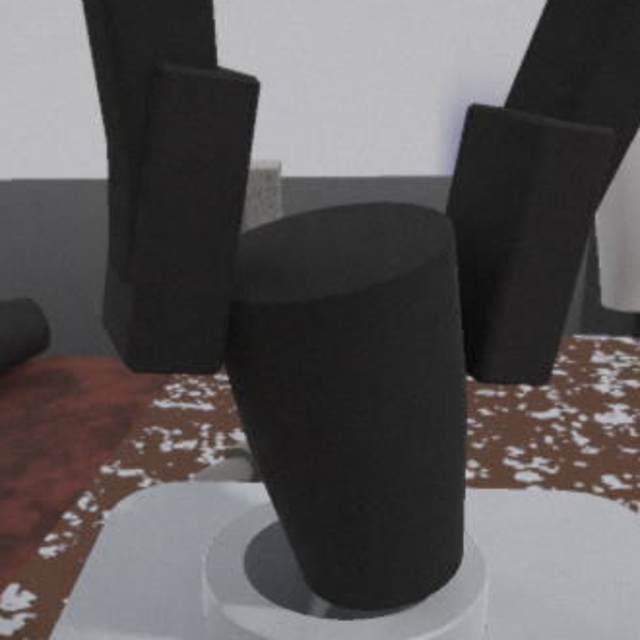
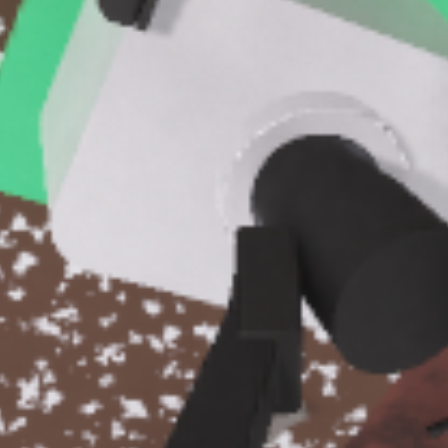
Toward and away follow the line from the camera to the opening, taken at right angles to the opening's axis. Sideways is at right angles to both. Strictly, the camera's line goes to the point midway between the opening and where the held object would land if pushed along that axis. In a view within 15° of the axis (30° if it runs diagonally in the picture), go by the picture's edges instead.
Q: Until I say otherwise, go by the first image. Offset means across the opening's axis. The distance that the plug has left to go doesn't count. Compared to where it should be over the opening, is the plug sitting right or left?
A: right

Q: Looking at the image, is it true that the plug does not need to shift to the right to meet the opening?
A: Yes

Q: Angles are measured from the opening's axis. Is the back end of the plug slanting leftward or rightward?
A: It slants leftward.

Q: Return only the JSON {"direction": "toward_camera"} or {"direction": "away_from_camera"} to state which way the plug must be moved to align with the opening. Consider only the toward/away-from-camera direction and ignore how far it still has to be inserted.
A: {"direction": "away_from_camera"}

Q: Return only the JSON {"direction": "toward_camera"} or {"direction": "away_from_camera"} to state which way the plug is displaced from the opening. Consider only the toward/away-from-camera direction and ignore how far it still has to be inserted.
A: {"direction": "toward_camera"}

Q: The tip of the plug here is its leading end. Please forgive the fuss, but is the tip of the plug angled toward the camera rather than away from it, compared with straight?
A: No

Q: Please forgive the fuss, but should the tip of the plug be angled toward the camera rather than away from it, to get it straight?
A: Yes

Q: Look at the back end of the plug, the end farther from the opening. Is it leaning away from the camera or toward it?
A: Toward it
